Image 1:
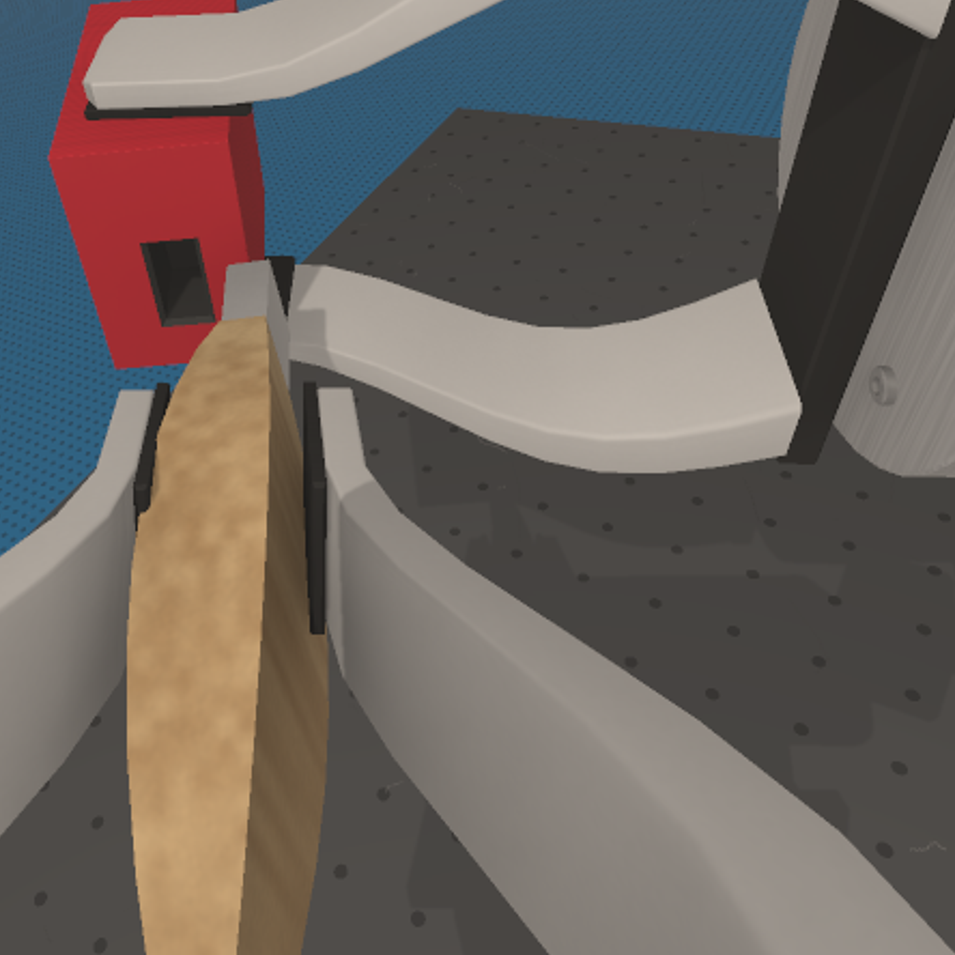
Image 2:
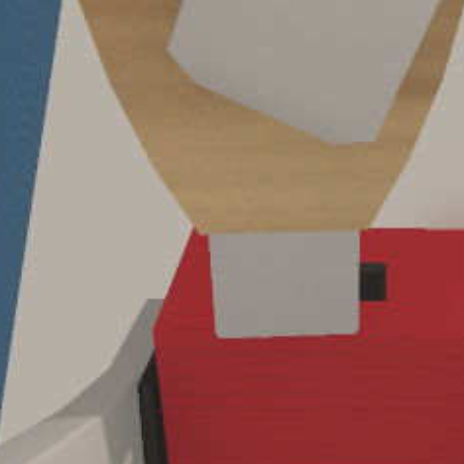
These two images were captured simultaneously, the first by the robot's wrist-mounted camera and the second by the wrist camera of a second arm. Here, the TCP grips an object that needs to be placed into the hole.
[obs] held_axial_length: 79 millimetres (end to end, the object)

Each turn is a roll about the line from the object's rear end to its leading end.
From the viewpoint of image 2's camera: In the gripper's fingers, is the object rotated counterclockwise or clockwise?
Counterclockwise
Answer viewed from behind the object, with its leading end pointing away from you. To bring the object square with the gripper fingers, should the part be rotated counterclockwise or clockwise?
Clockwise
